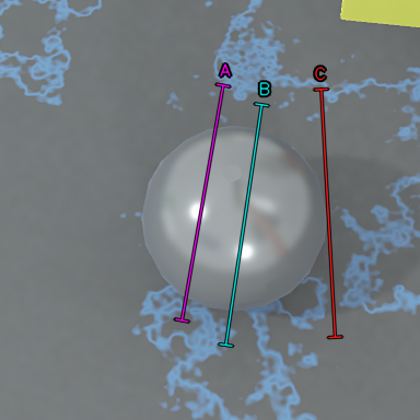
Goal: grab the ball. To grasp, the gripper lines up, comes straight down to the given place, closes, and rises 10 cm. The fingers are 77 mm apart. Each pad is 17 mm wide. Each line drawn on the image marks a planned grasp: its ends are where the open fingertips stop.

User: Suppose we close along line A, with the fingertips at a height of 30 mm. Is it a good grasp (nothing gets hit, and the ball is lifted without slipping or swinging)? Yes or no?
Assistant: Yes
